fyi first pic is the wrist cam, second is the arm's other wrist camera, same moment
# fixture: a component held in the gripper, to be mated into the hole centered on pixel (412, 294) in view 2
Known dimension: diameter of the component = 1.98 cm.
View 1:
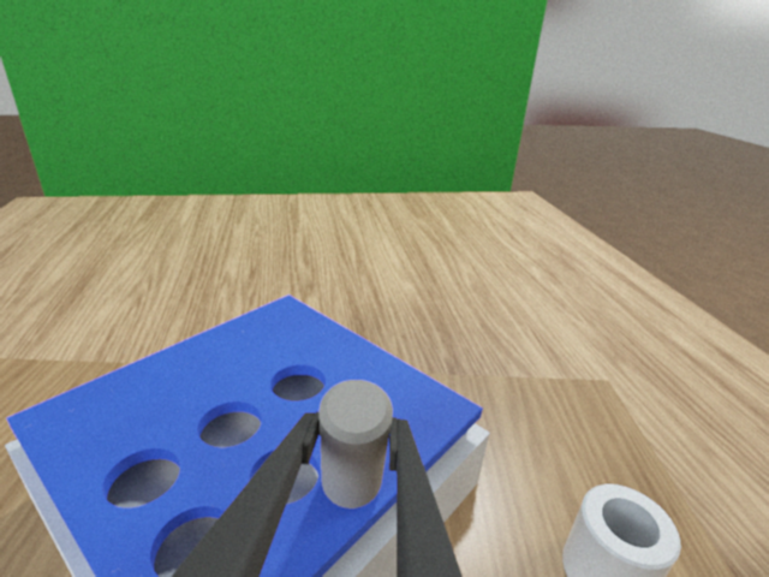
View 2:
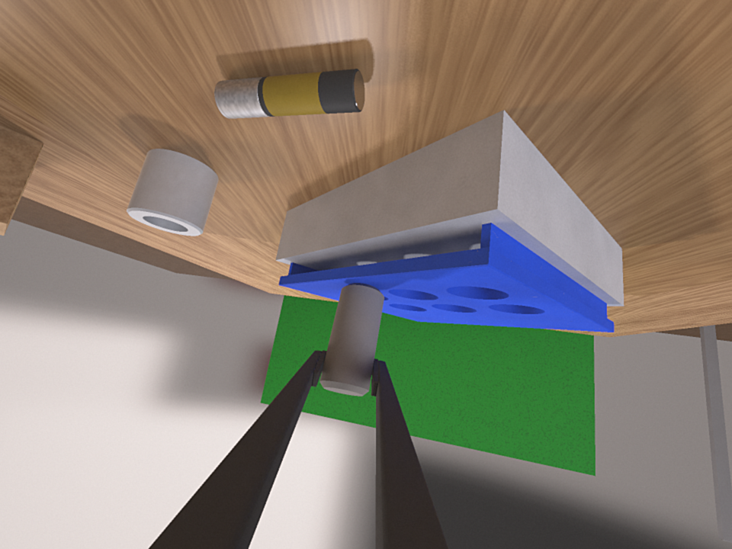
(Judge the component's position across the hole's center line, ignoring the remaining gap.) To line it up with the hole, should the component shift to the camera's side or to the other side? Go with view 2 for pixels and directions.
the other side
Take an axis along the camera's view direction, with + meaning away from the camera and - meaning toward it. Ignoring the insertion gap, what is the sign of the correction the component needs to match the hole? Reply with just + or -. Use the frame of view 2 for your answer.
+
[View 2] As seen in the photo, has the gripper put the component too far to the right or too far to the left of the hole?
It has put it too far to the left.
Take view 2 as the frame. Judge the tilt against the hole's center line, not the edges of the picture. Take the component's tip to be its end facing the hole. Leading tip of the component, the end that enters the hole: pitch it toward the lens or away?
Toward the lens
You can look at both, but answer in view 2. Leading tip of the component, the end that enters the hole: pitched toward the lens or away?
Away
